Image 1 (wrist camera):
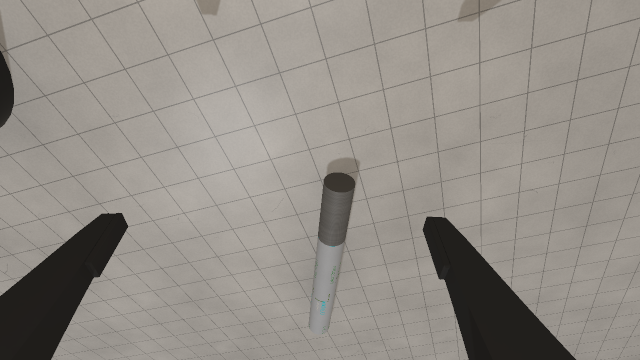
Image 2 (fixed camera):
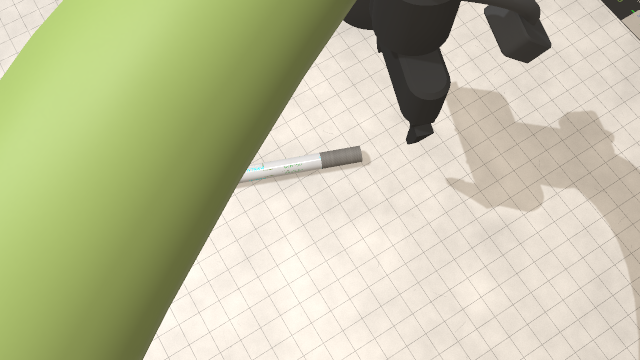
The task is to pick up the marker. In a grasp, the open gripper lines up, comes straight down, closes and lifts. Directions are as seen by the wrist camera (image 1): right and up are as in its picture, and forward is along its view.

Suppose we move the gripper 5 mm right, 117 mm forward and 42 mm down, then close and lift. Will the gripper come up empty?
No.

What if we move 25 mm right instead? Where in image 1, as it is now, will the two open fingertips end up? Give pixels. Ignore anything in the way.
(209, 219) and (505, 222)
